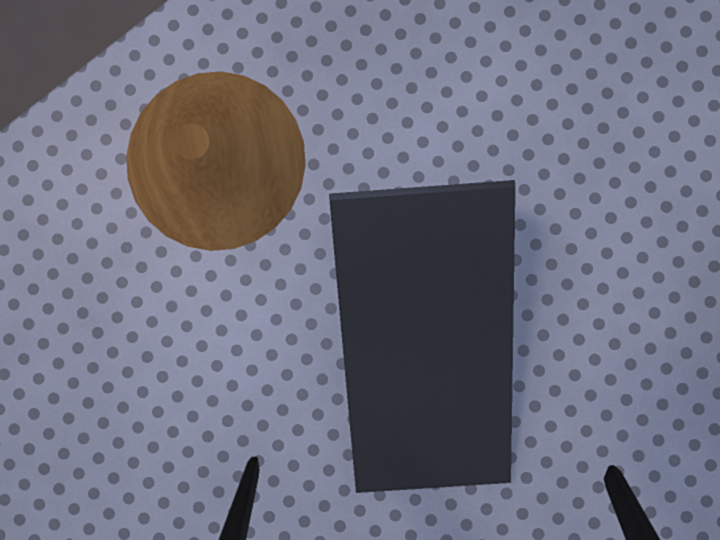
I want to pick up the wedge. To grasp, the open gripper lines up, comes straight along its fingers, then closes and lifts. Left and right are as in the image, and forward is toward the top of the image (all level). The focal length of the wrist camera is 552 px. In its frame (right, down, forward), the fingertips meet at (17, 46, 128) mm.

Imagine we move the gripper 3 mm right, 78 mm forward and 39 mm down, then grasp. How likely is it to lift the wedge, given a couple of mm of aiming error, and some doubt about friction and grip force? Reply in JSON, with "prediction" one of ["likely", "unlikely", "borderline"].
{"prediction": "borderline"}

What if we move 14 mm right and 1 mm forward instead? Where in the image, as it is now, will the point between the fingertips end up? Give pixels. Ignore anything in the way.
(491, 463)

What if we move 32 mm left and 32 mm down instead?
(307, 430)

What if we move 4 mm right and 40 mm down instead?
(430, 423)

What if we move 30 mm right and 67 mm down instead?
(493, 404)

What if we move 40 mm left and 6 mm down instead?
(264, 459)

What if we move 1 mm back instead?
(431, 473)
